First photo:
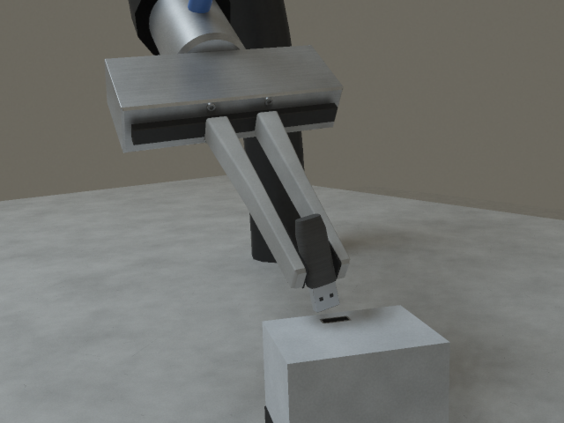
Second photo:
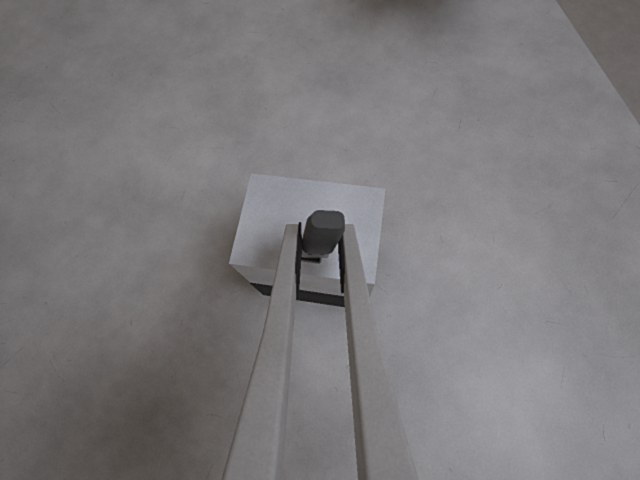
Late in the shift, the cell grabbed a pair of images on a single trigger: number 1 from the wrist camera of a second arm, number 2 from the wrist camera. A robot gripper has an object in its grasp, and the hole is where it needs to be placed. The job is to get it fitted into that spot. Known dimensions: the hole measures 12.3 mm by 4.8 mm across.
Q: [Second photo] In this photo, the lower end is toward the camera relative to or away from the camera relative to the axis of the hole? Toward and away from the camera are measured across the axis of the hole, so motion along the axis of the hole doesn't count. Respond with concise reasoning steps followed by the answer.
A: The second photo: lower end at (314, 252), hole at (307, 255)
The first photo: lower end at (326, 307), hole at (335, 319)
Let g be the gap along the axis, d the offset away from the second photo's camera, and s the offset to the right in the second photo
s ≈ 3.6 mm
In the second photo it looks 0.1 mm out along the axis: 0.3 g + 0.95 d - 0.03 s = 0.1
In the first photo it looks 5.6 mm out along the axis: 0.94 g - 0.26 d - 0.24 s = 5.6
Solving: g = 6.4 mm, d = -1.8 mm
Answer: Toward

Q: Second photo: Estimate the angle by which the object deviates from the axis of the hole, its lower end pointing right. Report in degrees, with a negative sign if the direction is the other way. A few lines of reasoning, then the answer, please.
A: Lower end at (314, 252)
30 mm back along its center line: (323, 231)
If it were straight, that would be at (308, 229)
The difference has a component of 13.1 px right
At about 2.66 px/mm, that's 13.1 / 2.66 = 4.9 mm
Its rear end leans asin(4.9 / 30) = 9° that way, so its lower end points left
Answer: -9

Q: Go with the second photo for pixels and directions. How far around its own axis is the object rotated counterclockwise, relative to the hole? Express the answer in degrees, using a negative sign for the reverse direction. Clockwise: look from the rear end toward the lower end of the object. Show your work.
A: Across its lower end, its midline runs from (301, 252) to (327, 253)
Matched to the hole, that would run from (301, 250) to (327, 255)
So it's rolled about 9° counterclockwise
Answer: 9

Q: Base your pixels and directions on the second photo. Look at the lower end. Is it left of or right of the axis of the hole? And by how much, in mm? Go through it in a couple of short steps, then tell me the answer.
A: Lower end at (314, 252), hole at (307, 255)
Gap along the axis ≈ 6.4 mm
Pushed straight in, it lands at (315, 256)
Its miss has a component of 7.7 px right
Scale that way ≈ 2.12 px/mm
Offset = 7.7 / 2.12 = 3.6 mm
Answer: Right, 3.6 mm

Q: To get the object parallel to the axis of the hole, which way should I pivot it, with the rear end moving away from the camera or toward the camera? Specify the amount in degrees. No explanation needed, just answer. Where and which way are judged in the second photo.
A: Away, 4 deg

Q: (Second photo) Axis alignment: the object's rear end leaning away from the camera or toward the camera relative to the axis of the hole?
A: Toward
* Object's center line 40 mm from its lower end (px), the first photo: (309, 224)
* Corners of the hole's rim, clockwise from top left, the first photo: (321, 319), (346, 316), (349, 320), (324, 323)
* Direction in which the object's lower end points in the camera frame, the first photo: [0.21, 0.95, 0.22]
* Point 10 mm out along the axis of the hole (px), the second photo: (305, 249)
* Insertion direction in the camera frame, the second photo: [0.06, 0.33, 0.94]
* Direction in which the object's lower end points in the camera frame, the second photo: [-0.12, 0.30, 0.95]
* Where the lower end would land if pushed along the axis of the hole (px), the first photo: (326, 320)

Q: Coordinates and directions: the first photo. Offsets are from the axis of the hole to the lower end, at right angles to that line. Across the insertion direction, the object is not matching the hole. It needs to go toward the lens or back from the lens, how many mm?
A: Back from the lens, 1.2 mm.

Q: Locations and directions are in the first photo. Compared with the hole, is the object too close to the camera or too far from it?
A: Too close

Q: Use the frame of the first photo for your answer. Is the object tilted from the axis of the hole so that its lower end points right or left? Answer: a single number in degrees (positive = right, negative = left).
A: 10
